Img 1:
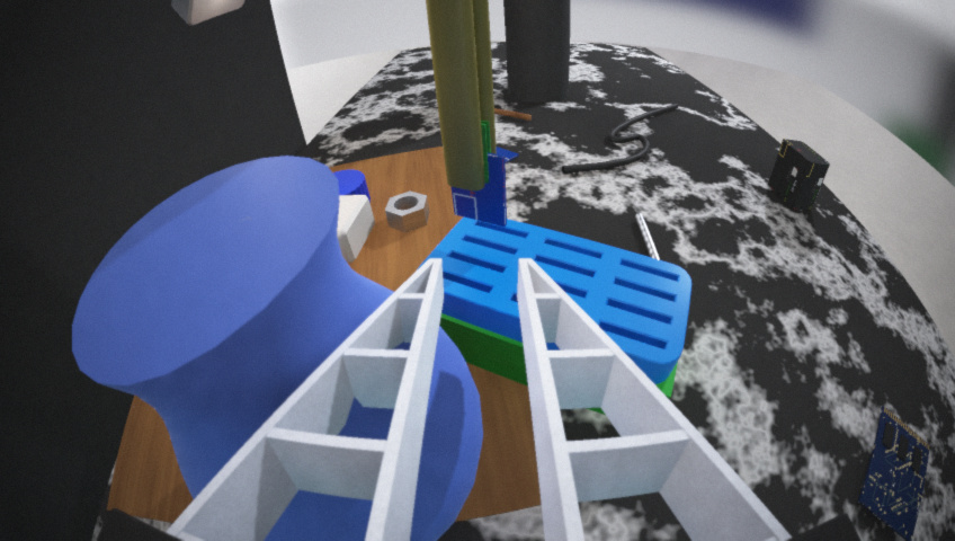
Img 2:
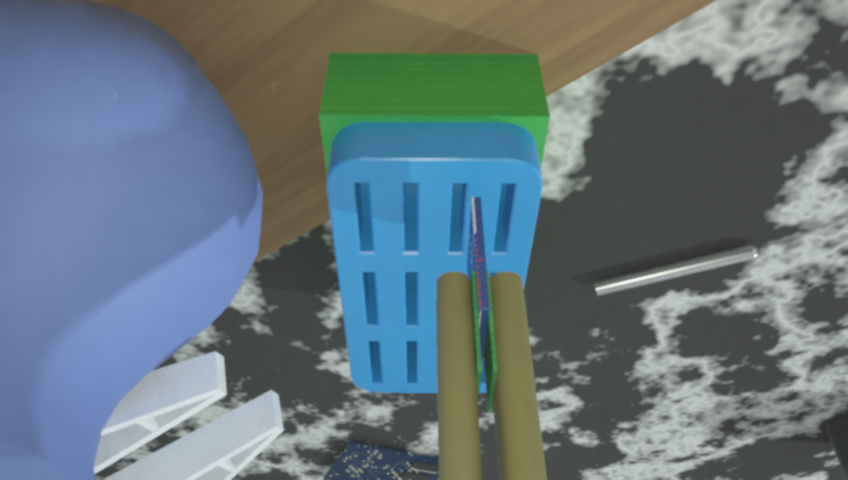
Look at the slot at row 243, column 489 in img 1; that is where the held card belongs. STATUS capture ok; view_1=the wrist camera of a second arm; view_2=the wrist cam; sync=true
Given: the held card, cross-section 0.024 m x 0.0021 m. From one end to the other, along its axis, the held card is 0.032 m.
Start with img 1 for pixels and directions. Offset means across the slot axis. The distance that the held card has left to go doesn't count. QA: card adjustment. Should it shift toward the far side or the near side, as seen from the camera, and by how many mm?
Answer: Near side, 5.6 mm

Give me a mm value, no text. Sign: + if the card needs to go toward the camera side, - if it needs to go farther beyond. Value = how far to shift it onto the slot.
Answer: 5.6

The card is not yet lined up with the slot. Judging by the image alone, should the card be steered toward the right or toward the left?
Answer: Toward the right
